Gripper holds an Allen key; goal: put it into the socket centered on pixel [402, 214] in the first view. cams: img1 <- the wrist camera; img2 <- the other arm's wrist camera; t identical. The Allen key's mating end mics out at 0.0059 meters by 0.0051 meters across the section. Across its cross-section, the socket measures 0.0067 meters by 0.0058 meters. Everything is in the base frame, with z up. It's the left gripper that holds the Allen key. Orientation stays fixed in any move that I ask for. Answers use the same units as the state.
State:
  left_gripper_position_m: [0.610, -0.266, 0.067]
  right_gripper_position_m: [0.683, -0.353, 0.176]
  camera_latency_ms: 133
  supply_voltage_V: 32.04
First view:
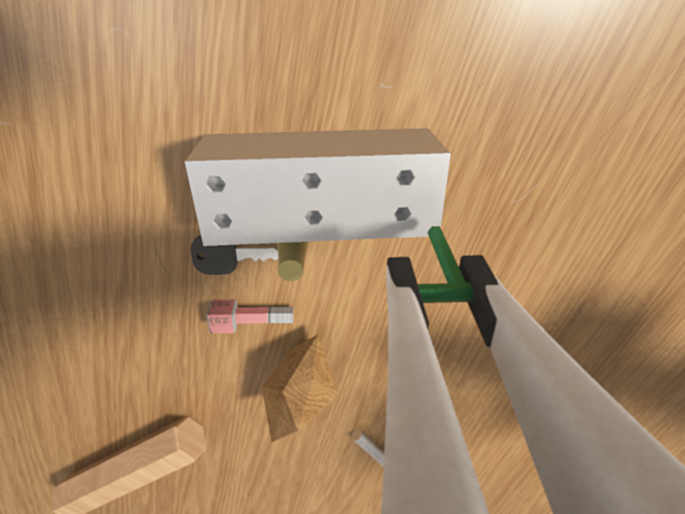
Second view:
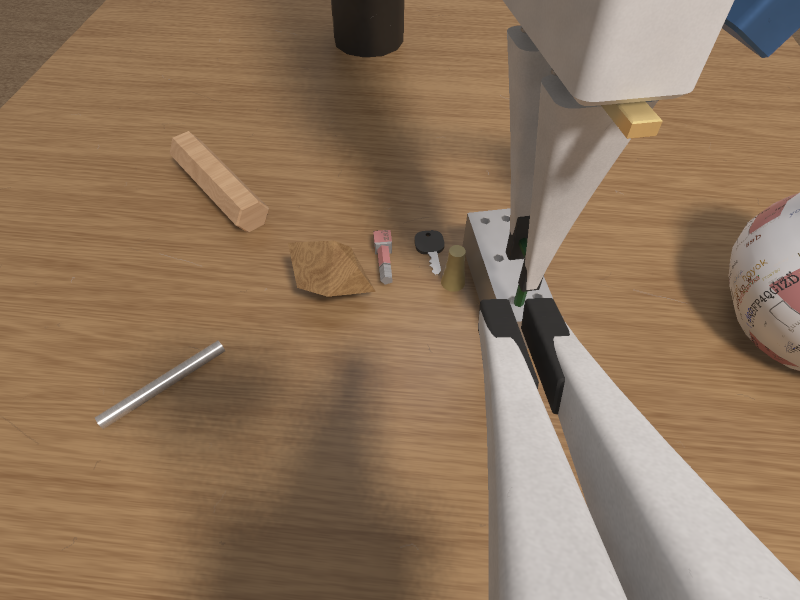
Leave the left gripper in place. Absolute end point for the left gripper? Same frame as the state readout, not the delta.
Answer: [0.610, -0.266, 0.067]
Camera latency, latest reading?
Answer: 133 ms
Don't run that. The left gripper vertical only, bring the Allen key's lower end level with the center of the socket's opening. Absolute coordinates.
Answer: [0.610, -0.266, 0.057]
